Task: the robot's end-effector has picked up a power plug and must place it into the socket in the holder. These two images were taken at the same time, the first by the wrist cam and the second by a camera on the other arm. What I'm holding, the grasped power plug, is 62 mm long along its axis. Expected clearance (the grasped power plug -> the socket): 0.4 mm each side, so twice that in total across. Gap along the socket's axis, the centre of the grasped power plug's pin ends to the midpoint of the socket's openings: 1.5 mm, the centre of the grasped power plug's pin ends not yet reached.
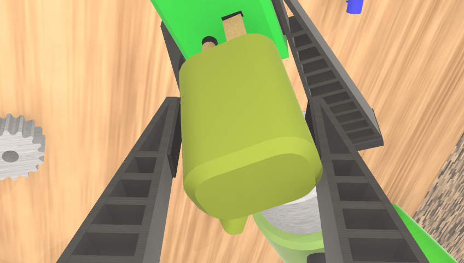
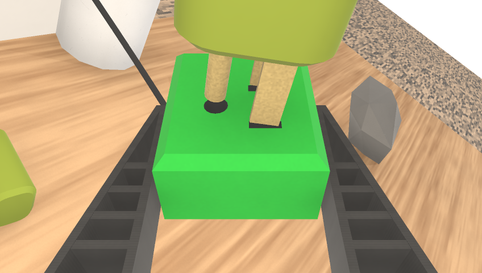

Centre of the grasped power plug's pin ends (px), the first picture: x=224, y=40
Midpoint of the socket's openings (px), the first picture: x=225, y=37
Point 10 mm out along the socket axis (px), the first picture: x=224, y=55
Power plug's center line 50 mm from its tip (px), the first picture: x=247, y=149
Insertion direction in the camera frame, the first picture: [0.03, -0.74, 0.68]
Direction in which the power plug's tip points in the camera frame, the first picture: [-0.13, -0.70, 0.70]
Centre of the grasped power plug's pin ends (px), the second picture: x=240, y=100
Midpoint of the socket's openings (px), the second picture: x=241, y=105
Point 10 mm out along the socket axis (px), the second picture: x=241, y=69
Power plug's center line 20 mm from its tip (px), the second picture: x=257, y=20
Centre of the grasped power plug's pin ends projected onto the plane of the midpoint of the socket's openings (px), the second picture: x=240, y=105
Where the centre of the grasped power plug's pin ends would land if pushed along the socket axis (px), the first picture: x=224, y=37
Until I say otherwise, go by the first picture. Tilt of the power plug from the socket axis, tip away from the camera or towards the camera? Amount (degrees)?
Away, 3°
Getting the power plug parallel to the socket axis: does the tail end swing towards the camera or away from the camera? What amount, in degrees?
Away, 3°
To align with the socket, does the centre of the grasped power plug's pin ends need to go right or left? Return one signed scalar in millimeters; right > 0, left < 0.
0.2
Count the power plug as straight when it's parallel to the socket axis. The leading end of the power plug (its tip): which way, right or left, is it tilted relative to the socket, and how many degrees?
Left, 9°
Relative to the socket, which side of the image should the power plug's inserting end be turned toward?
Right
